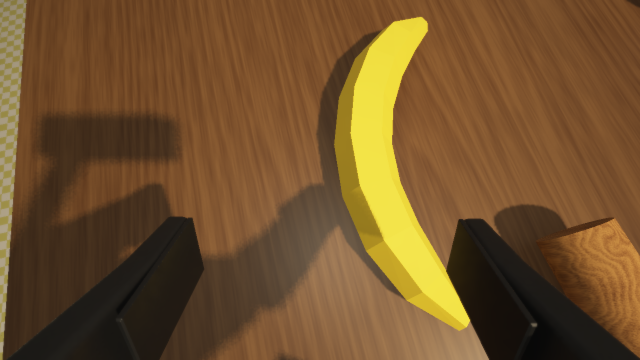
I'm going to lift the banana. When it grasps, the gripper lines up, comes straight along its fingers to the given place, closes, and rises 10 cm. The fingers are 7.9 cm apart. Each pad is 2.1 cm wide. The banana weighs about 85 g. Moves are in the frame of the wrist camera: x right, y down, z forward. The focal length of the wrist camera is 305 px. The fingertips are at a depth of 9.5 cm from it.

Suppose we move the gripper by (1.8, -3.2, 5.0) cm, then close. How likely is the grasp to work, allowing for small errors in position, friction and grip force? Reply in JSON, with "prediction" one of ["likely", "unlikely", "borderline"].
{"prediction": "borderline"}

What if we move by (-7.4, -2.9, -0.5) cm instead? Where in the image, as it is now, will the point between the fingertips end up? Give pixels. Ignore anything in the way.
(74, 152)
